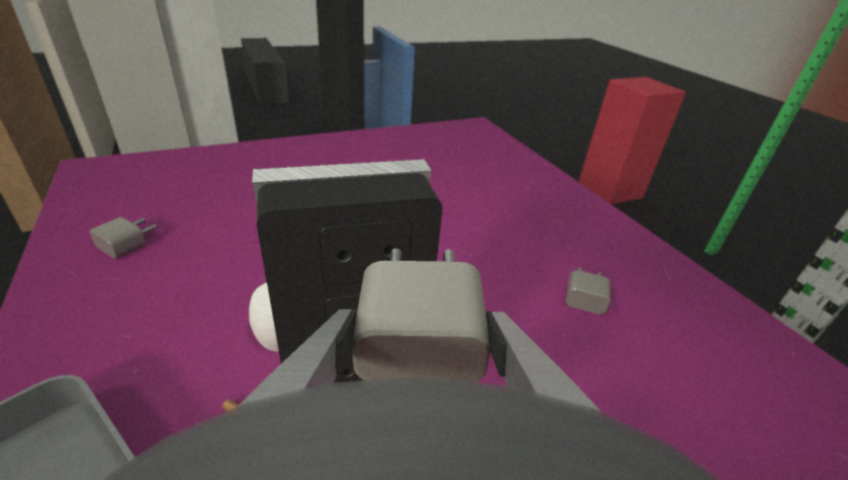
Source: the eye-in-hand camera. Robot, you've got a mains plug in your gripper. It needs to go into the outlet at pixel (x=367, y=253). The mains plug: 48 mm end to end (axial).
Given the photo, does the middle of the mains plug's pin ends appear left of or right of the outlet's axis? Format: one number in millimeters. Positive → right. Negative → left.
19.8

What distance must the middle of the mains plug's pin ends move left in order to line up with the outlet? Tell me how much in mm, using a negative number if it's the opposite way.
19.8

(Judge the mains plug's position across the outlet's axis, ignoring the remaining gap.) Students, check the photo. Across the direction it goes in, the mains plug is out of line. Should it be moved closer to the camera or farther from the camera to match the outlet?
Farther

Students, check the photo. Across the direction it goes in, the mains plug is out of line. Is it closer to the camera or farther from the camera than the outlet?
Closer

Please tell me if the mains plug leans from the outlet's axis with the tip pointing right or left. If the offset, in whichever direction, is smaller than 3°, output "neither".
Right

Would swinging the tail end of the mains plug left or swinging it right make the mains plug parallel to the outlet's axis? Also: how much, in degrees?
Right, 16°

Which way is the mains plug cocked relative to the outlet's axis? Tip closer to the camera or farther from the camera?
Farther

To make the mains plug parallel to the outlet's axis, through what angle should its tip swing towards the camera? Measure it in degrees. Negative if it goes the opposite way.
4

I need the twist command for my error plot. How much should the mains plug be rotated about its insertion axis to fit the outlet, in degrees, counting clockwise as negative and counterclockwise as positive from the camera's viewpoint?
-3°

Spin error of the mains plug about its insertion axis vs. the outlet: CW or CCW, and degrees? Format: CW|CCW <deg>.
CCW 3

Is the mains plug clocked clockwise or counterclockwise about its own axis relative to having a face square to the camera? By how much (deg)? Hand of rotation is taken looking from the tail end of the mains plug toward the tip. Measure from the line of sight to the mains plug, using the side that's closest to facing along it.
0°

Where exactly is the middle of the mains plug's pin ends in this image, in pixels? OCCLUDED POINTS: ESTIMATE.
(422, 253)

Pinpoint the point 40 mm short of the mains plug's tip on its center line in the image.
(421, 338)

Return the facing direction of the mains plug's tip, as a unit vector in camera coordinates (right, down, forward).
[0.01, -0.59, 0.81]

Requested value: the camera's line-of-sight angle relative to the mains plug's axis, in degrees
38°

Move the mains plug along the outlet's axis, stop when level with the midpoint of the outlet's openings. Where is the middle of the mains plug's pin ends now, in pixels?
(407, 220)

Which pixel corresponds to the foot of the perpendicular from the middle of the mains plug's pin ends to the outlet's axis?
(377, 288)
